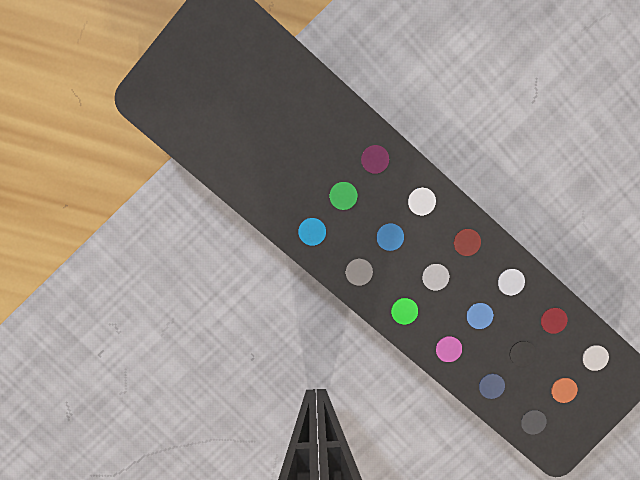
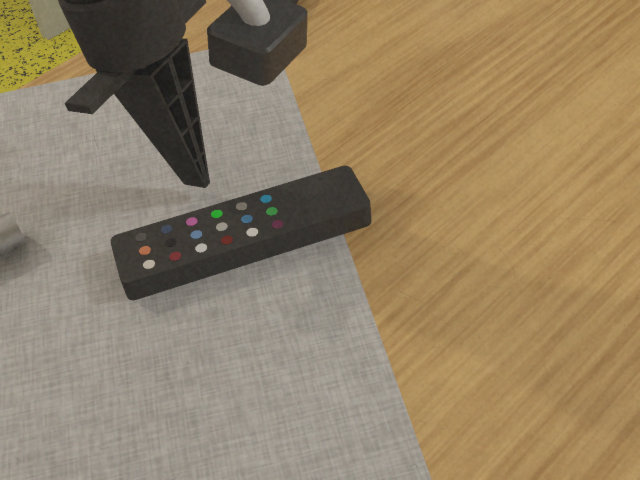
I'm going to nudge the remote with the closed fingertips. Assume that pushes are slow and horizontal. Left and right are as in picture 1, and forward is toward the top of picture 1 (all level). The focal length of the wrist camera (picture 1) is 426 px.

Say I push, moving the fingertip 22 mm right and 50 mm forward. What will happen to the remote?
It slides along with almost no turn.

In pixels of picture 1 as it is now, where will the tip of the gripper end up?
[395, 242]

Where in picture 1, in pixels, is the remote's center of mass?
[395, 242]
